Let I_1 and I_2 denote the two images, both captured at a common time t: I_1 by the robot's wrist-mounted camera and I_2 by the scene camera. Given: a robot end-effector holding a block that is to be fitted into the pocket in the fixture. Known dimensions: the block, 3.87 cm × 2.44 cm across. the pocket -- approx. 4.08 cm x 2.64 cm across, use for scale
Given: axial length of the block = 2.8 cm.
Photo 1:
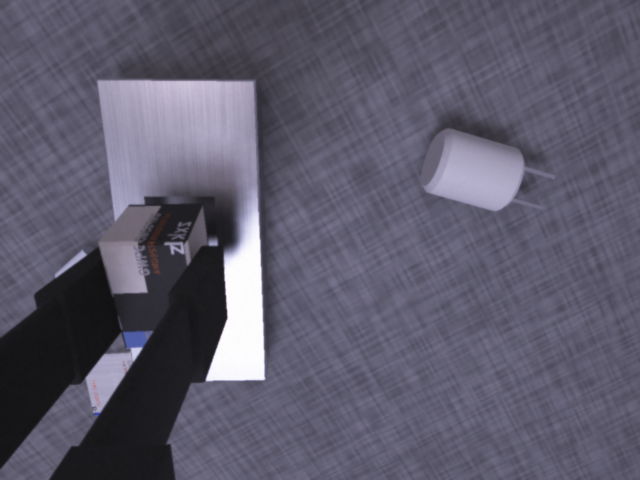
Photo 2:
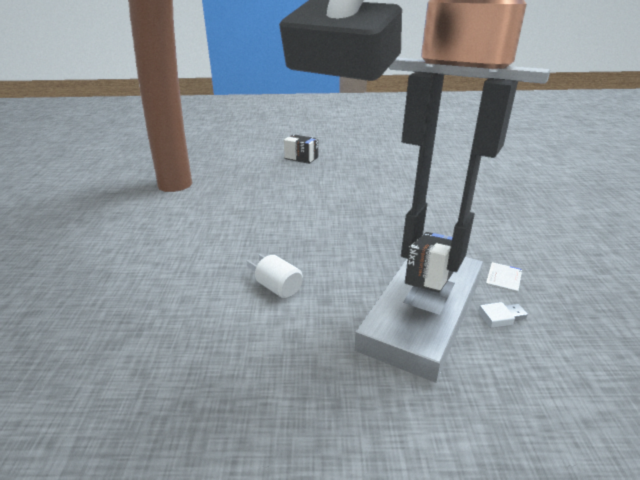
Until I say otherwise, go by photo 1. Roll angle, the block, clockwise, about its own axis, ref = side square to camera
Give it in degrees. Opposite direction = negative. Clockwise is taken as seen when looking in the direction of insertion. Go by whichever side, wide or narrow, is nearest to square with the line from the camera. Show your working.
Across its leading end, its midline runs from (143, 253) to (207, 251)
Square to the camera, that would run from (144, 240) to (205, 264)
So it's rolled about 28° anticlockwise
=> -28
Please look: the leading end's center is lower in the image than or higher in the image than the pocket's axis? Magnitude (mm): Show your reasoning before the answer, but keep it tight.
Leading end at (175, 252), pocket at (183, 248)
Gap along the axis ≈ 13.4 mm
Pushed straight in, it lands at (186, 241)
Its miss has a component of 6.1 px toward the top of the picture
Scale that way ≈ 2.47 px/mm
Offset = 6.1 / 2.47 = 2.5 mm
=> higher, 2.5 mm
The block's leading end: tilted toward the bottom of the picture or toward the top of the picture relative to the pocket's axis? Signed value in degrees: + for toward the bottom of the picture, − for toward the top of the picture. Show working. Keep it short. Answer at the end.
Leading end at (175, 252)
20 mm back along its center line: (160, 284)
If it were straight, that would be at (156, 272)
The difference has a component of 12.6 px toward the bottom of the picture
At about 2.99 px/mm, that's 12.6 / 2.99 = 4.2 mm
Its back end leans asin(4.2 / 20) = 12° that way, so its leading end points toward the top of the picture
=> -12
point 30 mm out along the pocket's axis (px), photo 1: (157, 275)
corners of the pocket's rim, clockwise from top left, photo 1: (143, 196), (214, 196), (220, 296), (154, 296)
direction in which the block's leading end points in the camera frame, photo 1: [-0.08, -0.46, 0.89]
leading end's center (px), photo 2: (429, 279)
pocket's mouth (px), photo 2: (429, 292)
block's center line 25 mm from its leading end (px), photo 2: (434, 246)
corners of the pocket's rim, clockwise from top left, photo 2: (421, 272), (455, 282), (439, 314), (402, 302)
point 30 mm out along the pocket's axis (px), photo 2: (435, 258)
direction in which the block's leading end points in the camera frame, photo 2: [-0.05, 0.94, 0.34]
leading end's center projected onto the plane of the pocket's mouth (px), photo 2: (427, 293)
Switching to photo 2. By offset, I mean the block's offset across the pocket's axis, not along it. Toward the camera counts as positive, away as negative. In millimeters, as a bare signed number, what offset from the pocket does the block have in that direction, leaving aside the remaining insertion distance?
2.2
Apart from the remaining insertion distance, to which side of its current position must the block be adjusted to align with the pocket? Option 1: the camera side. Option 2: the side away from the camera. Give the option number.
2
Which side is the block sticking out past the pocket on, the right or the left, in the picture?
left
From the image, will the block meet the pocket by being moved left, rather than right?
No
